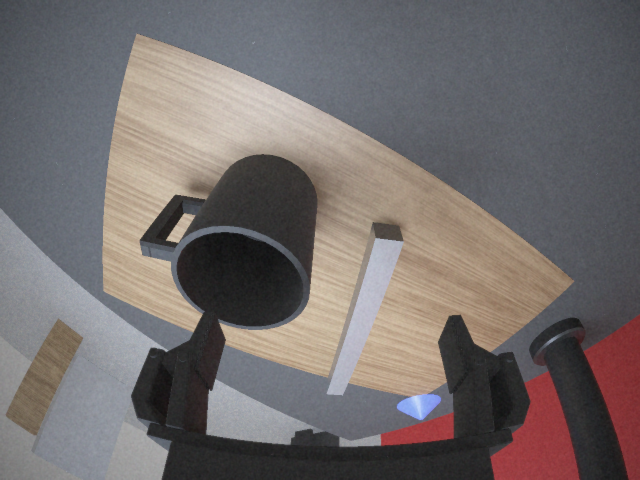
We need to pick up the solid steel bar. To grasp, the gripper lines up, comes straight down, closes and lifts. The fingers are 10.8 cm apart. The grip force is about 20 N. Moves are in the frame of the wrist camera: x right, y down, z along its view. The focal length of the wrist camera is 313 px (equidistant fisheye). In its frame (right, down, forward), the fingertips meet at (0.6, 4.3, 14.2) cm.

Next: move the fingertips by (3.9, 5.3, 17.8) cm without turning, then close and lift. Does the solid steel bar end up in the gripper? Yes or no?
Yes
